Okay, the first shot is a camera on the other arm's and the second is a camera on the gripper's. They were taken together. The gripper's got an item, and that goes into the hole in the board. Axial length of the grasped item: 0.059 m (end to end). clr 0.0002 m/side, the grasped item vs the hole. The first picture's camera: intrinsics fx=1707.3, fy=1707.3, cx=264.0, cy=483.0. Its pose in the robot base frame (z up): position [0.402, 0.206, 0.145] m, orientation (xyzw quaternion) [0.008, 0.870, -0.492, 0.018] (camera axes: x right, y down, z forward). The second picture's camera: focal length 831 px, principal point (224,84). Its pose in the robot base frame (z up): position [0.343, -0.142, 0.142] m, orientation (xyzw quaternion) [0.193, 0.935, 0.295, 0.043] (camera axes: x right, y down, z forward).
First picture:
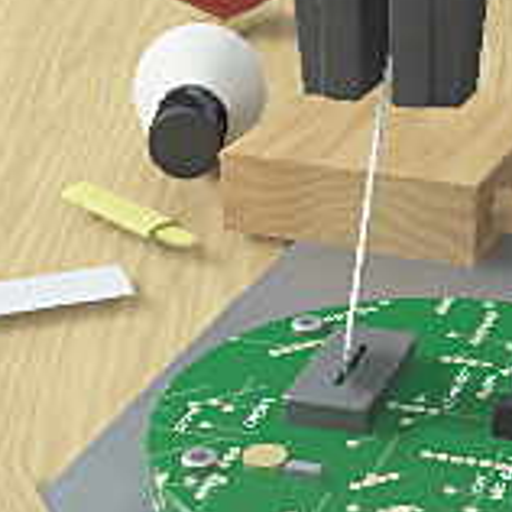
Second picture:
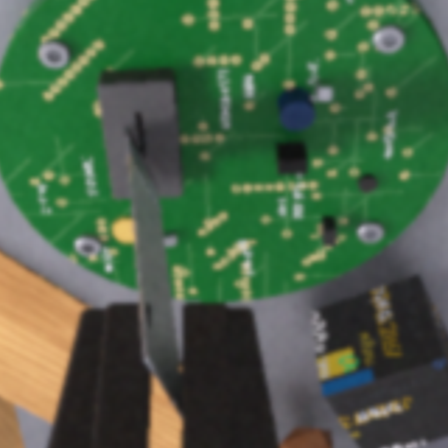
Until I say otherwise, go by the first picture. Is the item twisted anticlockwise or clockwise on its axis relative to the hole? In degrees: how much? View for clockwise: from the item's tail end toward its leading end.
anticlockwise, 18°
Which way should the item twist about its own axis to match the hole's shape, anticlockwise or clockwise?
clockwise
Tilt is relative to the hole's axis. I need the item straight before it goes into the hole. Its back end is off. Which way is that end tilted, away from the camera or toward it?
Away from the camera.
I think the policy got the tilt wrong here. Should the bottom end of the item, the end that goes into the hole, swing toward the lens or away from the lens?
away
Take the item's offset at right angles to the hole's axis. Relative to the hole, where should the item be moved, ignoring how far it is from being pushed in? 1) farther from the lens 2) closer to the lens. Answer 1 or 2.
1
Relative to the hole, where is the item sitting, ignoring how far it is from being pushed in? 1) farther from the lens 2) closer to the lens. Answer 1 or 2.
2
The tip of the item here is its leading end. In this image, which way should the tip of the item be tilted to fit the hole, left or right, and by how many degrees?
Right, 8 degrees
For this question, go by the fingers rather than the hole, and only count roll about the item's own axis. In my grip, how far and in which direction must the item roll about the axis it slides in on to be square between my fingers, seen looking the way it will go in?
22° clockwise
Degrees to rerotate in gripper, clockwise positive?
+22°
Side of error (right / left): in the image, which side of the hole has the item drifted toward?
Left
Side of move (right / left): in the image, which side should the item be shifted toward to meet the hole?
Right
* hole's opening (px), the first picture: (351,363)
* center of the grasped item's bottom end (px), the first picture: (345,365)
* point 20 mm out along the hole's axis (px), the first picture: (350,253)
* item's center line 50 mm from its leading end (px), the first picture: (386,69)
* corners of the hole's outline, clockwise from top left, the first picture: (363,343), (369,344), (339,384), (333,383)
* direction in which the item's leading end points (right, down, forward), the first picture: [-0.11, 0.88, 0.47]
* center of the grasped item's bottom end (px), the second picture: (141,155)
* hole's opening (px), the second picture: (142,144)
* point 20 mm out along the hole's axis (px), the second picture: (137,215)
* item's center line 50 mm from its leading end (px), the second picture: (161,343)
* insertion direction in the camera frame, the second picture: [-0.03, -0.57, 0.82]
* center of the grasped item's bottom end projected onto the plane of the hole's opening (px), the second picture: (141,153)
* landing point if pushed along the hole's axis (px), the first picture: (345,369)
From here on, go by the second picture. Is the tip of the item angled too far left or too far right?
Too far left
